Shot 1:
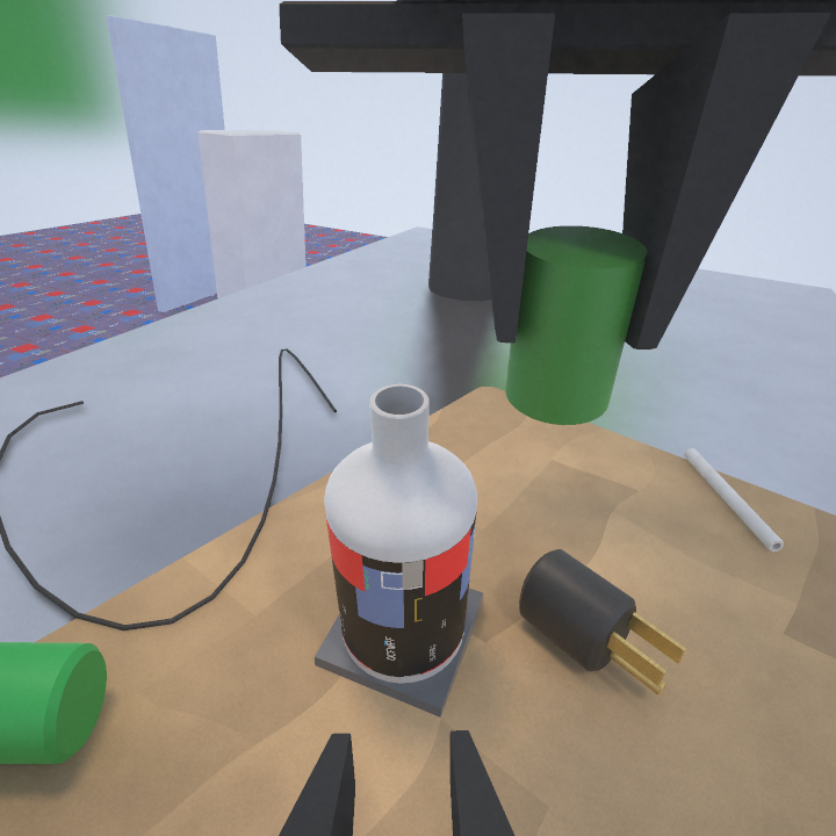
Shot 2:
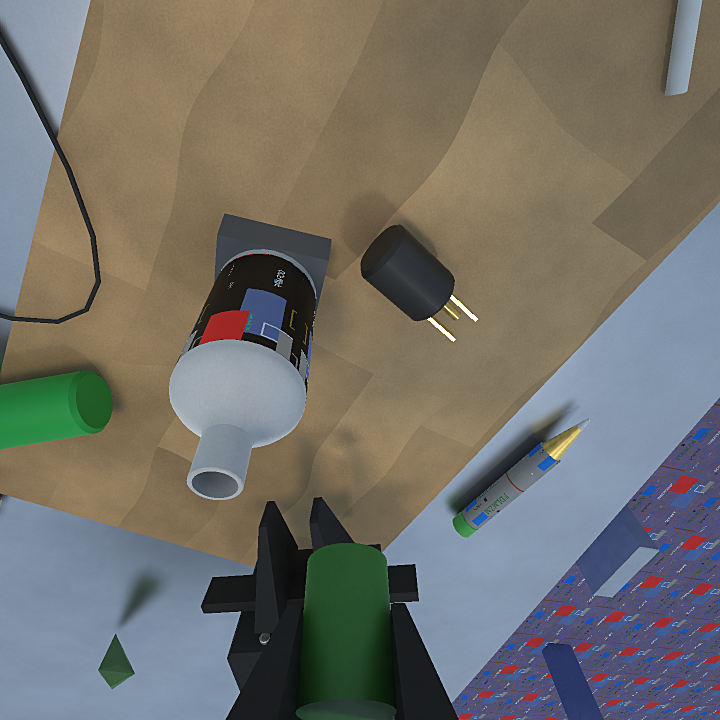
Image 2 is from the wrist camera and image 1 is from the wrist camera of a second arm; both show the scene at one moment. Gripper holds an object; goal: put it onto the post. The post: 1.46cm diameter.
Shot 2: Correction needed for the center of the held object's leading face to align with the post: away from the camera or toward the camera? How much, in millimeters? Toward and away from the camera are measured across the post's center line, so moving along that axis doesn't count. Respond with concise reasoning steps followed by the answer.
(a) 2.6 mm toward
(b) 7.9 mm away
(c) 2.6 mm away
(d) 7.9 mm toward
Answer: Shot 2: leading end at [347, 562], post at [215, 485]
Shot 1: leading end at [556, 395], post at [399, 399]
Let g be the gap along the axis, d the offset away from shot 2's camera, and s the offset to the right in shot 2
s ≈ 36.5 mm
In shot 2 it looks 12.8 mm out along the axis: 0.84 g + 0.54 d - 0.1 s = 12.8
In shot 1 it looks 0.5 mm out along the axis: 0.81 g - 0.55 d - 0.19 s = 0.5
Solving: g = 14.5 mm, d = 7.9 mm
=> d

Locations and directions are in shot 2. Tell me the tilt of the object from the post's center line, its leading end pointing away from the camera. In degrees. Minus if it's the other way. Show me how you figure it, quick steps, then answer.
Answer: Leading end at [347, 562]
30 mm back along its center line: [346, 707]
If it were straight, that would be at [347, 708]
The difference has a component of 0.2 px toward the camera
At about 1.49 px/mm, that's 0.2 / 1.49 = 0.1 mm
Its tail end leans asin(0.1 / 30) = 0° that way
=> 0

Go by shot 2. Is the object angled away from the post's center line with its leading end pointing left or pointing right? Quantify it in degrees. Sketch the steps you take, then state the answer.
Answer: Leading end at [347, 562]
30 mm back along its center line: [346, 707]
If it were straight, that would be at [347, 708]
The difference has a component of 1.6 px left
At about 4.81 px/mm, that's 1.6 / 4.81 = 0.3 mm
Its tail end leans asin(0.3 / 30) = 1° that way, so its leading end points right
=> right, 1 deg

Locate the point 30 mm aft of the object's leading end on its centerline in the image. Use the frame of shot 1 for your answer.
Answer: [582, 250]

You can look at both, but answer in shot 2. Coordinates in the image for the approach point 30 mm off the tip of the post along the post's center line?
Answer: [181, 608]

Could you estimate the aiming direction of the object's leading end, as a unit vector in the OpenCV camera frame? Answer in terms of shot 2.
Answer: [-0.02, -0.63, 0.78]

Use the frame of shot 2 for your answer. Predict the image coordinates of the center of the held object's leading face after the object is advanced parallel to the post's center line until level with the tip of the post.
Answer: [347, 511]

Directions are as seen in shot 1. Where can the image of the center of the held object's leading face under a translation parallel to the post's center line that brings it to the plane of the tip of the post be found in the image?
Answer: [545, 449]
